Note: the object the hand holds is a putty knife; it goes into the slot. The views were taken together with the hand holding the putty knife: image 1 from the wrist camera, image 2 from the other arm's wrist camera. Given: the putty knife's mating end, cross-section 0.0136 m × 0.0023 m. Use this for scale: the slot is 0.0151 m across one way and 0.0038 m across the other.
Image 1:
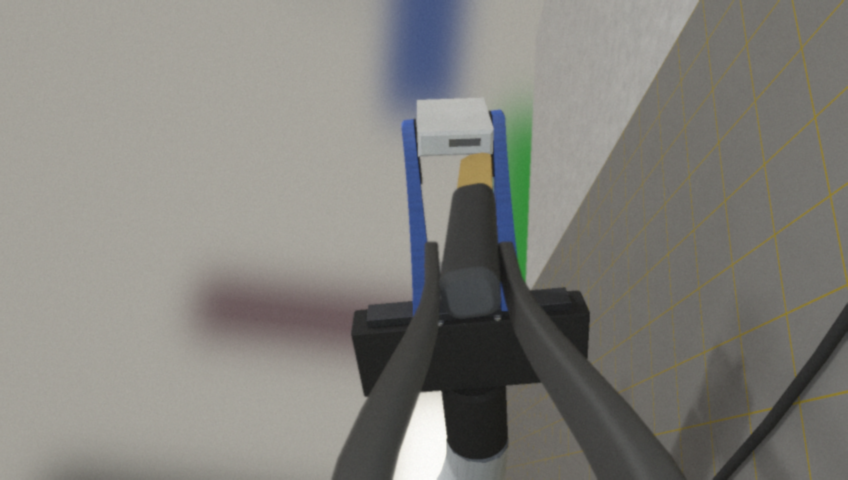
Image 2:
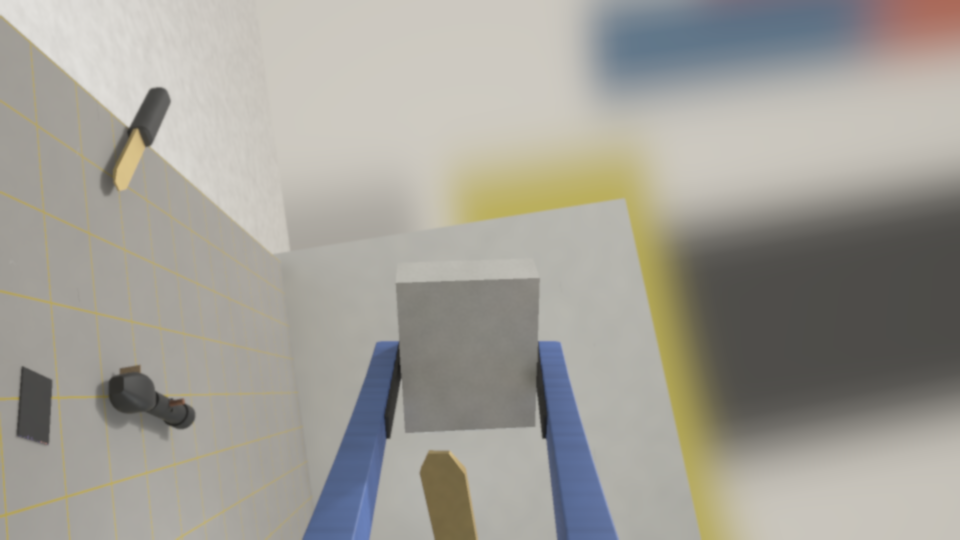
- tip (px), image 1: [476, 154]
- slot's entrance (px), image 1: [464, 142]
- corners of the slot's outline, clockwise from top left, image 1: [448, 139], [480, 138], [480, 146], [448, 147]
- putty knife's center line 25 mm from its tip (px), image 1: [475, 170]
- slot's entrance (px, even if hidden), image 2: [454, 420]
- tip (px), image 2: [438, 451]
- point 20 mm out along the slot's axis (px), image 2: [455, 475]
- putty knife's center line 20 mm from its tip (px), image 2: [447, 497]
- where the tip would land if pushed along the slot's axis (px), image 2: [437, 425]
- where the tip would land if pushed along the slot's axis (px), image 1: [474, 146]
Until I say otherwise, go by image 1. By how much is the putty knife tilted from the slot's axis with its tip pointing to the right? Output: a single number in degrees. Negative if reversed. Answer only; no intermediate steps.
4
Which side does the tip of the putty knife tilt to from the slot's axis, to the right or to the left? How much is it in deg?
4° right
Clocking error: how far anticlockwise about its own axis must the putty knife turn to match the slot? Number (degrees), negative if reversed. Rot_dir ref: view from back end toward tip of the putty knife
-12
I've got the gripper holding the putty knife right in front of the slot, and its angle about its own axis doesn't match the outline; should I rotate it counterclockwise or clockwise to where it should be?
Rotate it 12° clockwise.
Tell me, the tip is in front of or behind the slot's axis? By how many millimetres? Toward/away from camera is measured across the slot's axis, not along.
3.1 mm behind
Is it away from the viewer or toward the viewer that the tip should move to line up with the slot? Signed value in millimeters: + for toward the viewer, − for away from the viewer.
3.1
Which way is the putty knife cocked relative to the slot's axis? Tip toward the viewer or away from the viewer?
away
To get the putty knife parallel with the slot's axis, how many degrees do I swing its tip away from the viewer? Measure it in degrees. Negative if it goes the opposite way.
-10
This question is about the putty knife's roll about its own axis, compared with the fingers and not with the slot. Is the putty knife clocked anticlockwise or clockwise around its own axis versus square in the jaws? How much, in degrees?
13° anticlockwise
